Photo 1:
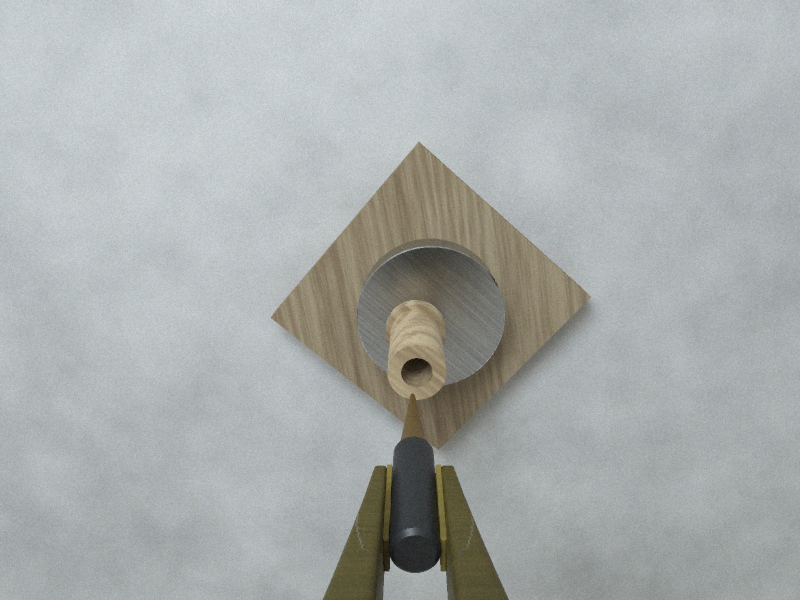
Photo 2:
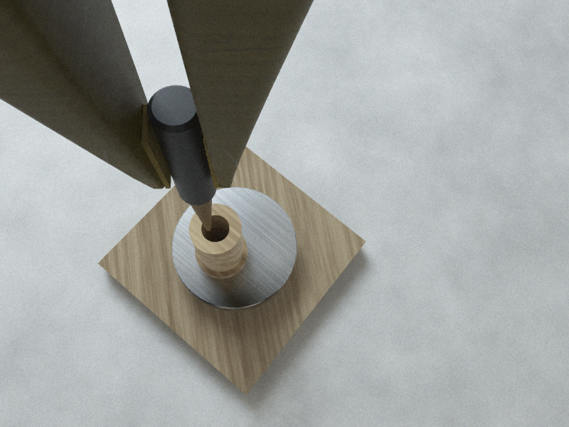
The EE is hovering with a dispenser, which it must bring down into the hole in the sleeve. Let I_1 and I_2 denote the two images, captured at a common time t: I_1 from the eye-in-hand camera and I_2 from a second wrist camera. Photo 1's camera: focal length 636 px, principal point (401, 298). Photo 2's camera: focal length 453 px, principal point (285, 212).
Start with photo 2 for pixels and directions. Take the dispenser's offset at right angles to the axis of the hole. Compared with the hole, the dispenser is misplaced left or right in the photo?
Left
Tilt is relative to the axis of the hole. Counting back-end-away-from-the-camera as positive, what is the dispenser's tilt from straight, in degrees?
2 degrees
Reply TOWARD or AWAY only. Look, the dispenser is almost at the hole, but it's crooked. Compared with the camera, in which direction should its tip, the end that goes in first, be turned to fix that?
AWAY
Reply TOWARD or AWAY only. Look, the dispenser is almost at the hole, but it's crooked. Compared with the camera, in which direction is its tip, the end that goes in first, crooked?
TOWARD
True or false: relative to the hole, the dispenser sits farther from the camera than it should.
False
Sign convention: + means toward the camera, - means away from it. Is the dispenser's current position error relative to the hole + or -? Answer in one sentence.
The error is +.
